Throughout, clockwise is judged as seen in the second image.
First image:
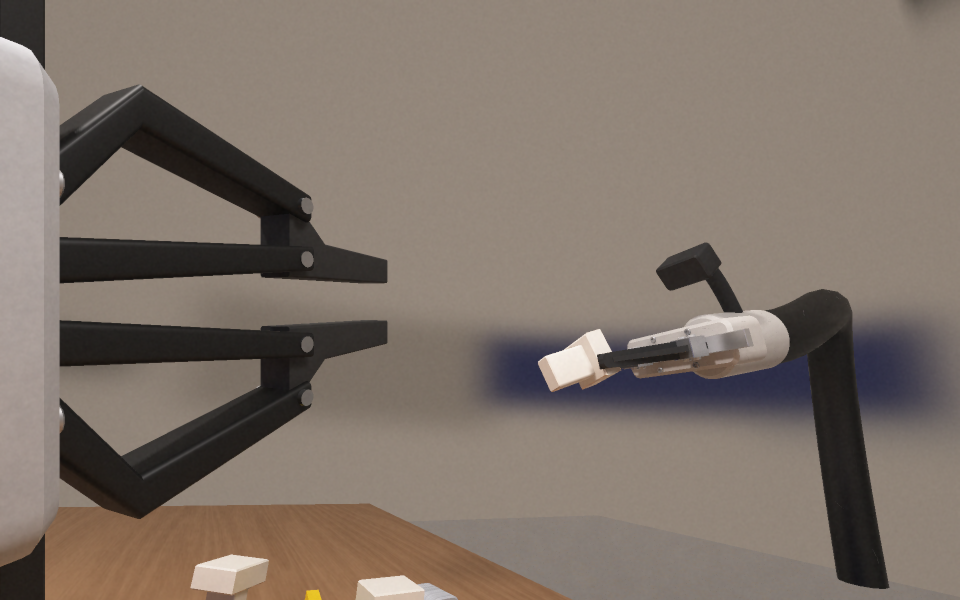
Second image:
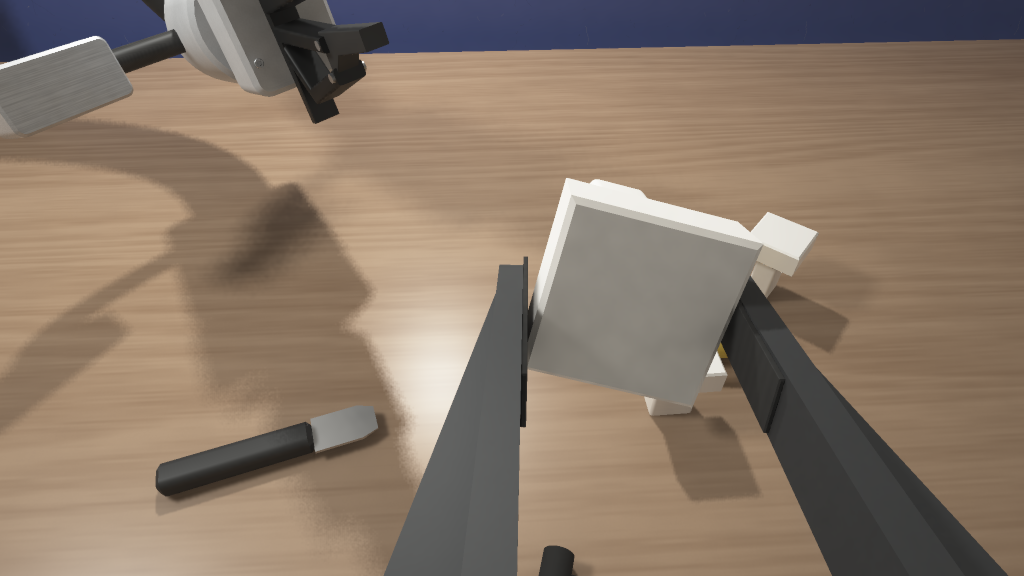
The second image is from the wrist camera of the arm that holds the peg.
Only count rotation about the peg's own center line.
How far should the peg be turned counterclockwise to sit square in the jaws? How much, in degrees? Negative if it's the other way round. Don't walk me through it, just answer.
+14
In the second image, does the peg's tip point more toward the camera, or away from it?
away
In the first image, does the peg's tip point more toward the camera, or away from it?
toward
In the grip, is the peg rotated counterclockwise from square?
no
